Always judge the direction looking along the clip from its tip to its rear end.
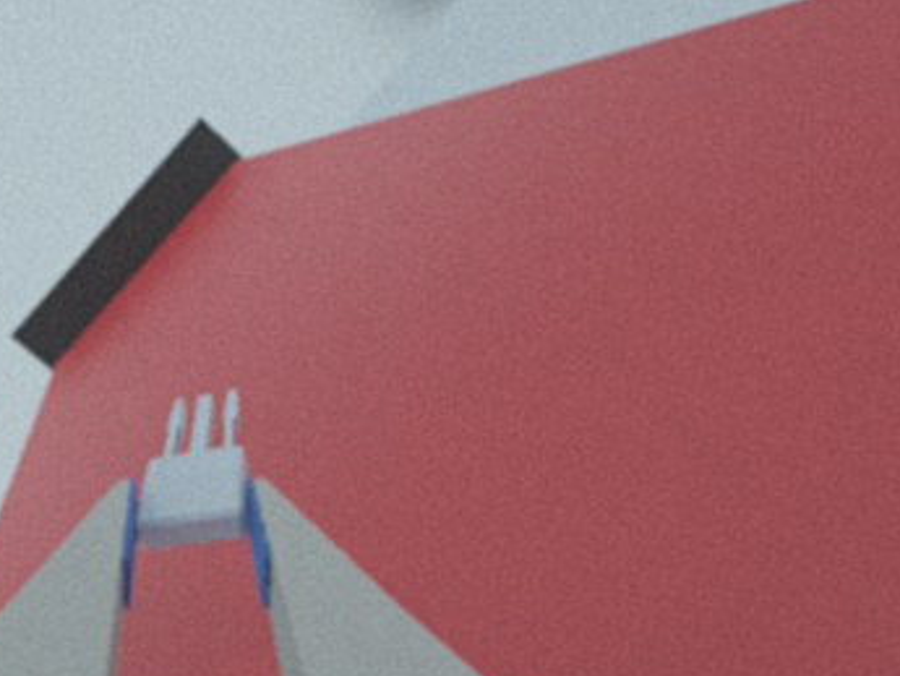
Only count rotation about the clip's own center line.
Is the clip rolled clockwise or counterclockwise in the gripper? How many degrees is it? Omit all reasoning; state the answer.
14° clockwise
